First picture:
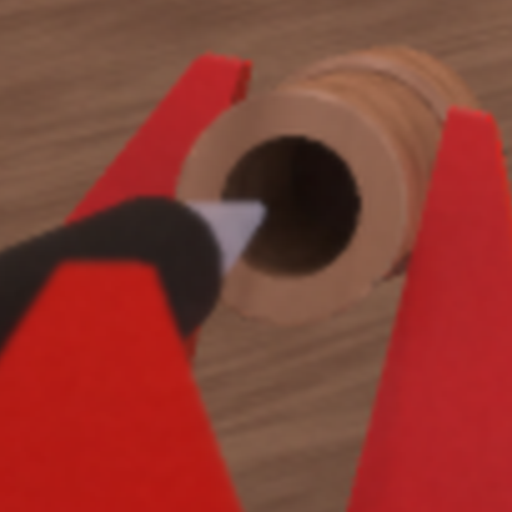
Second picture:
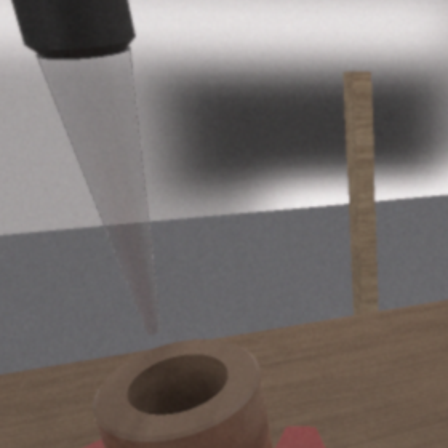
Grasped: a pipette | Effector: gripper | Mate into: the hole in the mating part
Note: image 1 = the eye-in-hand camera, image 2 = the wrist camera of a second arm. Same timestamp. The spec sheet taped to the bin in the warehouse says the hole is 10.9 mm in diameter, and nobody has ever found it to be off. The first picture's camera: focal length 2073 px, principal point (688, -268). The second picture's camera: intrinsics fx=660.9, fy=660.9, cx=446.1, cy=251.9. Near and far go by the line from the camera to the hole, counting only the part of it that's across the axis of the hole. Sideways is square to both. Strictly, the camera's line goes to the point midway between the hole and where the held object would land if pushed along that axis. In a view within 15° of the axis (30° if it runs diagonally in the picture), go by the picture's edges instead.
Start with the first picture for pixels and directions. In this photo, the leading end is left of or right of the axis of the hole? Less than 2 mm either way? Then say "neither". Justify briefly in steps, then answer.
Leading end at (253, 213), hole at (290, 207)
Gap along the axis ≈ 7.1 mm
Pushed straight in, it lands at (272, 203)
Its miss has a component of 17.8 px left
Scale that way ≈ 13.03 px/mm
Offset = 17.8 / 13.03 = 1.4 mm
Answer: neither
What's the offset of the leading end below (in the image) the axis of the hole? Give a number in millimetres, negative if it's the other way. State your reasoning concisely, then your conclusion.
Leading end at (253, 213), hole at (290, 207)
Gap along the axis ≈ 7.1 mm
Pushed straight in, it lands at (272, 203)
Its miss has a component of 4.1 px up in the image
Scale that way ≈ 13.28 px/mm
Offset = 4.1 / 13.28 = 0.3 mm
Answer: -0.3
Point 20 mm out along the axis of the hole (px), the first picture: (235, 239)
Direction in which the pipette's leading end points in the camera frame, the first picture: [-0.01, 0.12, 0.99]
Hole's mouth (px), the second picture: (178, 382)
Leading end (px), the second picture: (153, 331)
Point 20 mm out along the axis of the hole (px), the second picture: (141, 223)
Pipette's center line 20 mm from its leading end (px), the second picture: (110, 156)
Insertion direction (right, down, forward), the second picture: [0.00, 0.89, 0.46]
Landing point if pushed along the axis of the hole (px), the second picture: (166, 382)
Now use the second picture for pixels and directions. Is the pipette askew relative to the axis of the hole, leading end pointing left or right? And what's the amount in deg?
0°
